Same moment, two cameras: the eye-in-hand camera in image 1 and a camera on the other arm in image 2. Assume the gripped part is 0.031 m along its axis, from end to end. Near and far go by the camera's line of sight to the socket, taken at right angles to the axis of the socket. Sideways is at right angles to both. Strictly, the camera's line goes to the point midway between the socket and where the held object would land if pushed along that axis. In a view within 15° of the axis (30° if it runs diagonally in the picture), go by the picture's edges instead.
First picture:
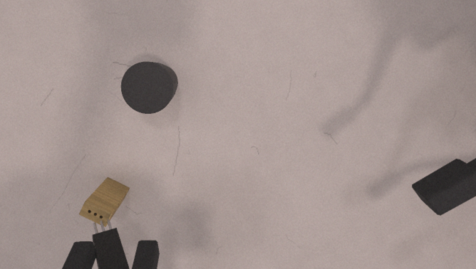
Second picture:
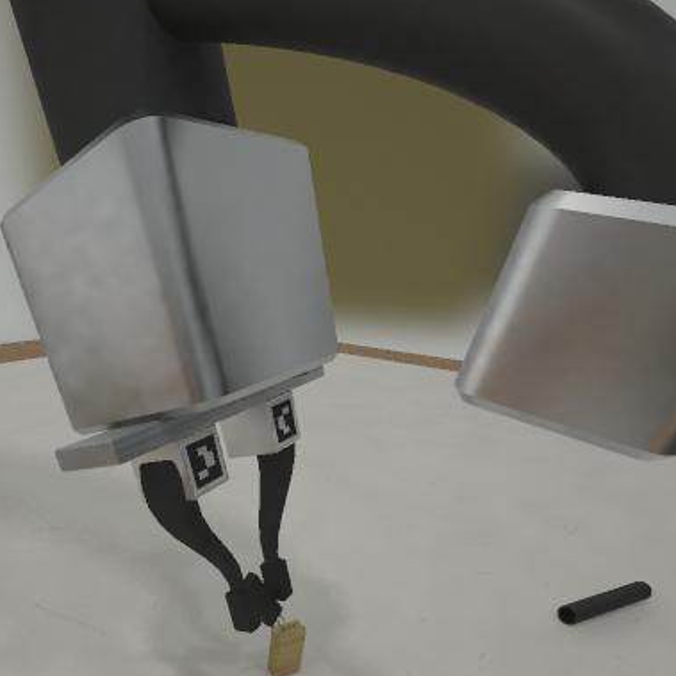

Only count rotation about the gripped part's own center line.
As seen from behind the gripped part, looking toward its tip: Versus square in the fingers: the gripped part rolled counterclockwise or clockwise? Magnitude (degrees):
Clockwise, 9°

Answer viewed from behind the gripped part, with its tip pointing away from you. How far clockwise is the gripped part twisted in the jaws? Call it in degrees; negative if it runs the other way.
9
